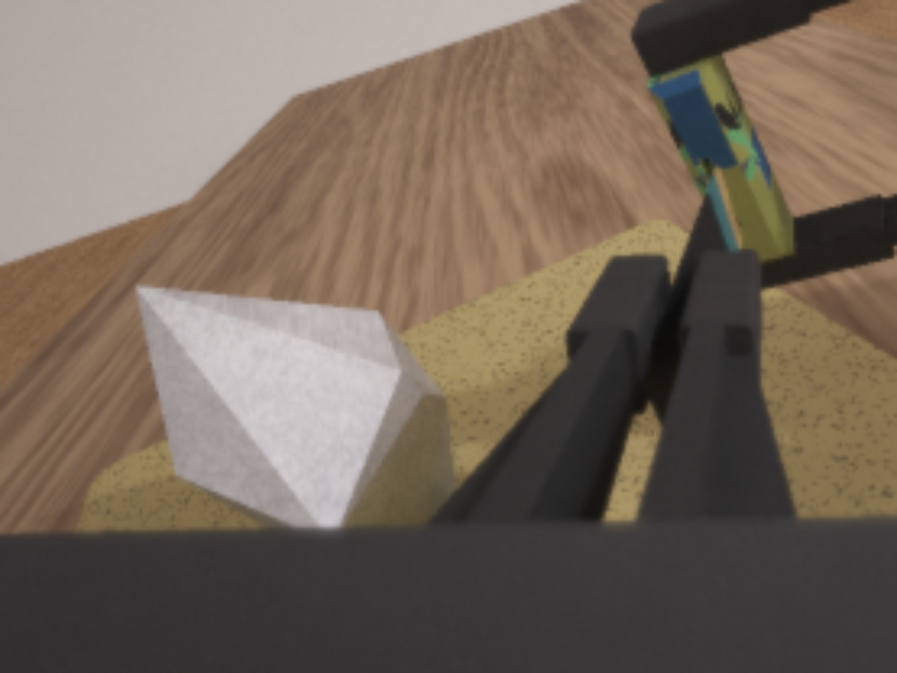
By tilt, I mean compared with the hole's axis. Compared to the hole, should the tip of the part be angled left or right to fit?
Left.

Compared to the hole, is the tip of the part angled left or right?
Right.

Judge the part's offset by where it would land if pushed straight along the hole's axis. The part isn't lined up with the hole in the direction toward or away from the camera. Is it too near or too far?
Too near

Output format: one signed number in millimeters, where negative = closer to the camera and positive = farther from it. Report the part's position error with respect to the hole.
-6

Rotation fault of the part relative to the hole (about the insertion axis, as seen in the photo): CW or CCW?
CW

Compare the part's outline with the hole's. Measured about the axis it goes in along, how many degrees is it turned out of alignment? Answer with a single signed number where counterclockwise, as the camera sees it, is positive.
-6 degrees

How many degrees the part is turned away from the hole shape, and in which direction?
6° clockwise

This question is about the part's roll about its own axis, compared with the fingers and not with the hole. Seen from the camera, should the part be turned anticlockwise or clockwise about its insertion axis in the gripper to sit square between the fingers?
Clockwise

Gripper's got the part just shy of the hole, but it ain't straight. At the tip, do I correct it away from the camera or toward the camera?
Toward

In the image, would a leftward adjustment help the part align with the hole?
Yes
